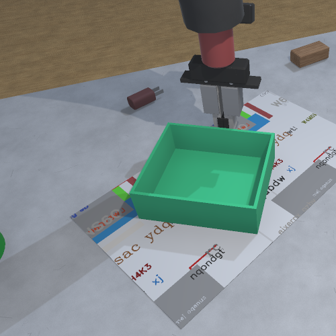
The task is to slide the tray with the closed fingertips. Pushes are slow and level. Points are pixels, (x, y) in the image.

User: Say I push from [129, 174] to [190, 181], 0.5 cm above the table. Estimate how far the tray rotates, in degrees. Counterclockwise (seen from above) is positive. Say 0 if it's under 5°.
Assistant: 0
